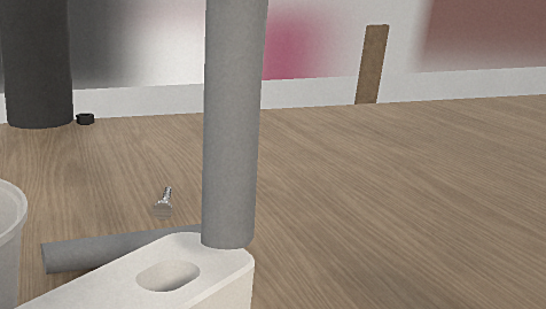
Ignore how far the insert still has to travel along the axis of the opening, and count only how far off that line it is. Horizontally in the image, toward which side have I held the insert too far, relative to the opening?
The right.

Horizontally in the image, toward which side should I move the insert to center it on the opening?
The left.

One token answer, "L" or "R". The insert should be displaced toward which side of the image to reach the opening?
L

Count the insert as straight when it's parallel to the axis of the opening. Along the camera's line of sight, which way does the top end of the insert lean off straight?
Away from the camera

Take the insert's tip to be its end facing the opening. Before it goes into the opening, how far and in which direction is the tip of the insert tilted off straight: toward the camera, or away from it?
8° toward the camera

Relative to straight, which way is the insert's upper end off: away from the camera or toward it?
Its upper end is off away from the camera.

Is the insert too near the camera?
No
